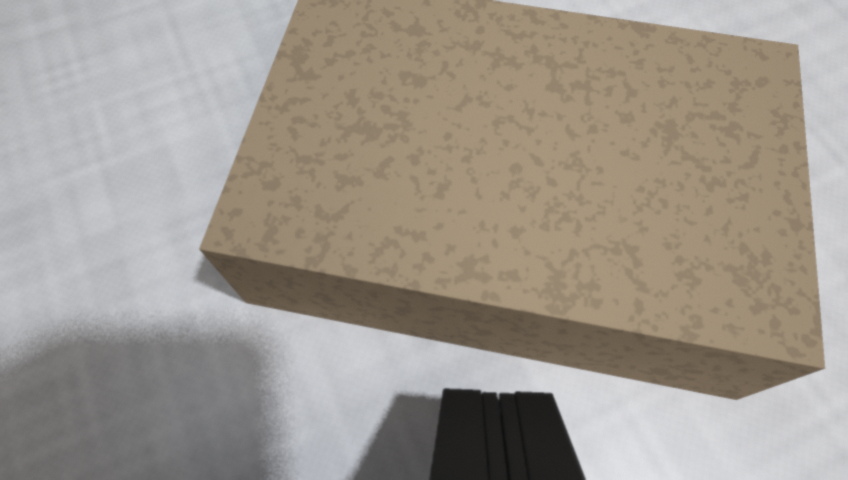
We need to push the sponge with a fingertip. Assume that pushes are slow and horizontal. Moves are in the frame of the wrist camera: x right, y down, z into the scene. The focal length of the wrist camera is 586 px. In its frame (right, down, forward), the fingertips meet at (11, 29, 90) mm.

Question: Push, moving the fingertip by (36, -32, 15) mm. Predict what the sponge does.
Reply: It slides, and turns counterclockwise by about 30° (seen from above).

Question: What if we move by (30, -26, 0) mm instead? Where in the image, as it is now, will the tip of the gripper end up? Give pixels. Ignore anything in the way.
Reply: (689, 257)
